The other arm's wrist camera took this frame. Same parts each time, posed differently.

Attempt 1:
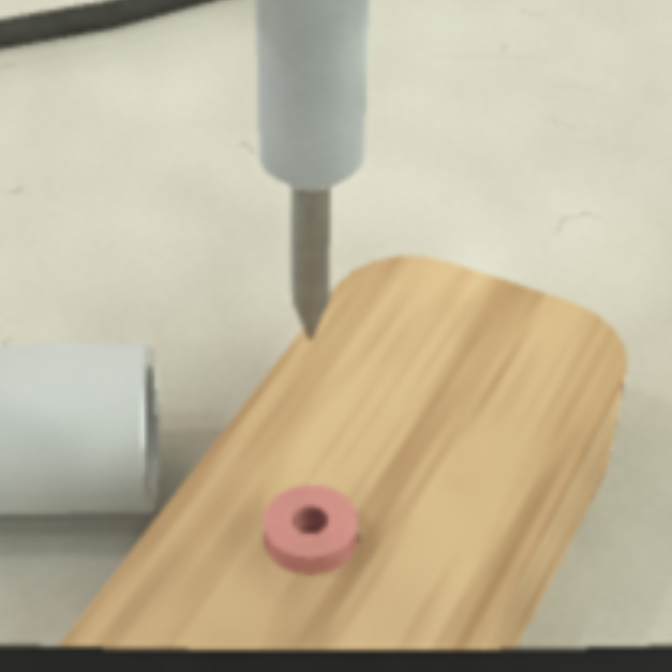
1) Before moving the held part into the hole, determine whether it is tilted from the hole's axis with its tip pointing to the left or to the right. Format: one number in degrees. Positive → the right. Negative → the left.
-1

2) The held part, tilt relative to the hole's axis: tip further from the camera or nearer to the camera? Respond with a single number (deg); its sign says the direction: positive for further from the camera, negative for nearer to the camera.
3

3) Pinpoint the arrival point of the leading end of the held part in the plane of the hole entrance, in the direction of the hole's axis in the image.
(313, 512)

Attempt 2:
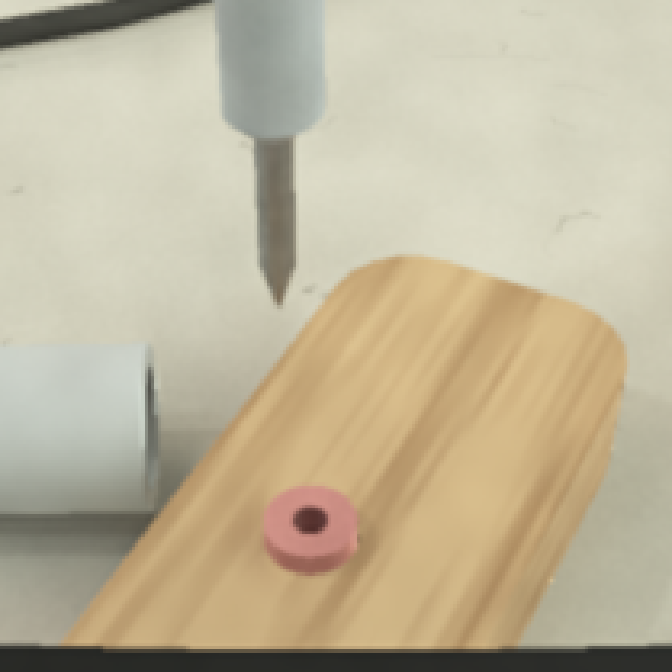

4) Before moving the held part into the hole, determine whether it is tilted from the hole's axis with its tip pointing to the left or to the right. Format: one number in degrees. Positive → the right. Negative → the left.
0

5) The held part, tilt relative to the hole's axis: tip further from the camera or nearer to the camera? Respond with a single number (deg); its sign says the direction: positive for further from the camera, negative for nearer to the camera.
0

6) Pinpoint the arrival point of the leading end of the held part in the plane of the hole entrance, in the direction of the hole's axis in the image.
(285, 501)

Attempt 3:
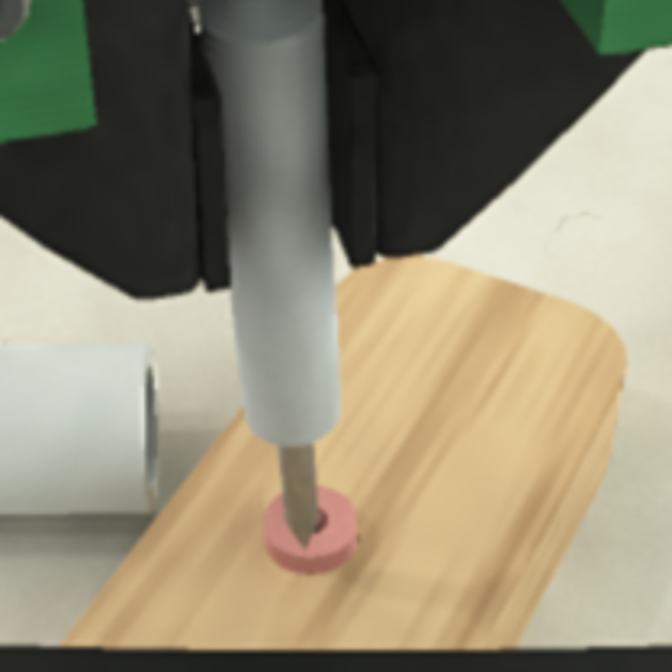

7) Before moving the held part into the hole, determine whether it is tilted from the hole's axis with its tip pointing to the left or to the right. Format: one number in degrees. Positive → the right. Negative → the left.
2

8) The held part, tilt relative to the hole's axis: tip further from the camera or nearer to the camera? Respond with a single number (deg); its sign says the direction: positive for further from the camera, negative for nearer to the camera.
4

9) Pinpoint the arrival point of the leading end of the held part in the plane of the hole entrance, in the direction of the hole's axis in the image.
(305, 554)

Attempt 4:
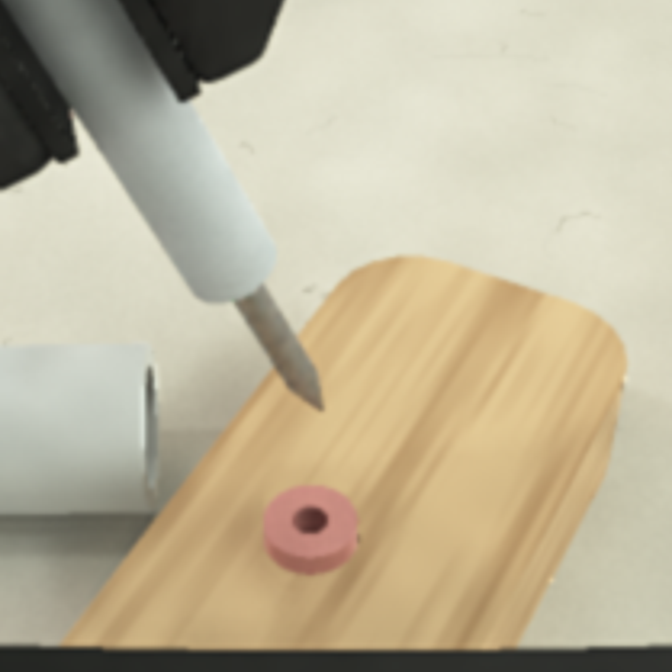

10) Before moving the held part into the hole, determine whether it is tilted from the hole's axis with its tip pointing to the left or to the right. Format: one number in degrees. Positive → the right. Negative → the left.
21

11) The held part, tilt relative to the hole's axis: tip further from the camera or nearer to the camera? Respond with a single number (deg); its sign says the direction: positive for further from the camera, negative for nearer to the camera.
4

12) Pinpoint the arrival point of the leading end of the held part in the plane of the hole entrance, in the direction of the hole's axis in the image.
(322, 483)
